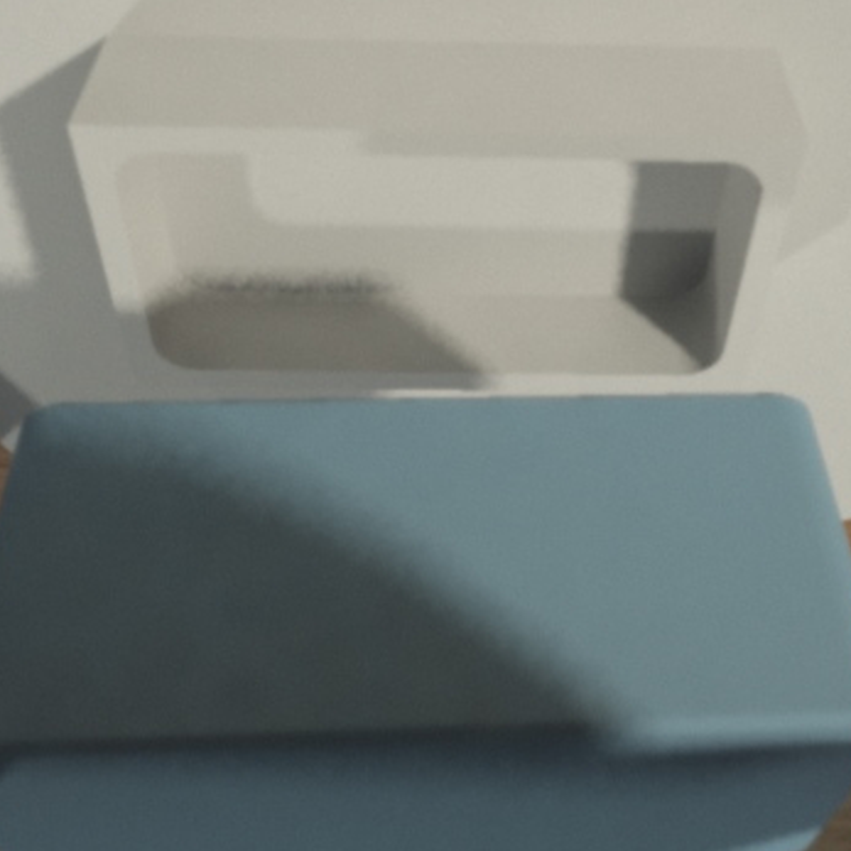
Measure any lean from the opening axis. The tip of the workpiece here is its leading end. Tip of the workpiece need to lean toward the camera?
No

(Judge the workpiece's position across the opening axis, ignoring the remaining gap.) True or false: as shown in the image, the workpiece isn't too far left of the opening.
False

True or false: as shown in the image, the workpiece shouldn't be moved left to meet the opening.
True

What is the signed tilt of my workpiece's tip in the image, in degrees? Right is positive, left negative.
-3°

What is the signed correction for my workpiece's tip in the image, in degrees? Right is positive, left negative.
3°

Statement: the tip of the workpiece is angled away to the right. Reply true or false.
false

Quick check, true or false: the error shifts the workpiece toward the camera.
True
